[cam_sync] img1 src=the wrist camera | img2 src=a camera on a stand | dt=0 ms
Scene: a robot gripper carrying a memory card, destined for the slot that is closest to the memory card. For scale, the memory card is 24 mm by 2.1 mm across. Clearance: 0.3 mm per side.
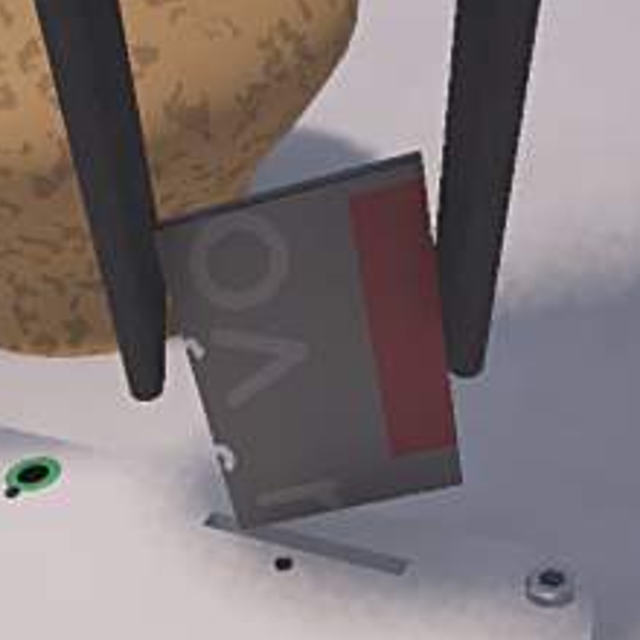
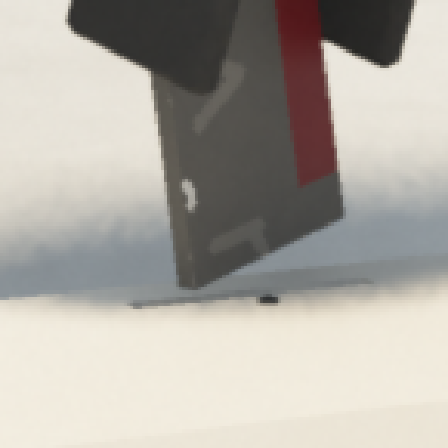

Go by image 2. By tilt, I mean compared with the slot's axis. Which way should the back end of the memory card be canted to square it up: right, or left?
It should be canted right.
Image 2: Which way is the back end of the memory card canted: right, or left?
It's canted left.
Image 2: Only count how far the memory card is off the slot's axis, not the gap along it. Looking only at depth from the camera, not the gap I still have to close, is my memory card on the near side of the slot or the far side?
It's on the far side.
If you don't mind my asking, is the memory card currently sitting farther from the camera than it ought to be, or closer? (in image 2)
farther
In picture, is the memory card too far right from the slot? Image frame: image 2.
Yes
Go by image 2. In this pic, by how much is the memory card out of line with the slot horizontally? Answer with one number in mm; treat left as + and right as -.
-1 mm
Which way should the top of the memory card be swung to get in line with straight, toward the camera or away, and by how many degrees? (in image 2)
Away from the camera, 3°
